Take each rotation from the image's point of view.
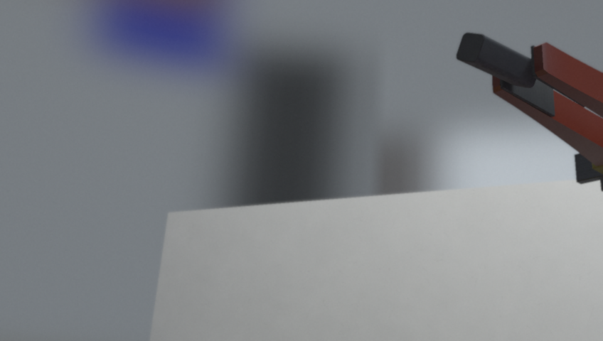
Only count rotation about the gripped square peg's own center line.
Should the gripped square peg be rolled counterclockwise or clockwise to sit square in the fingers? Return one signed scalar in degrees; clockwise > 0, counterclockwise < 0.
-28
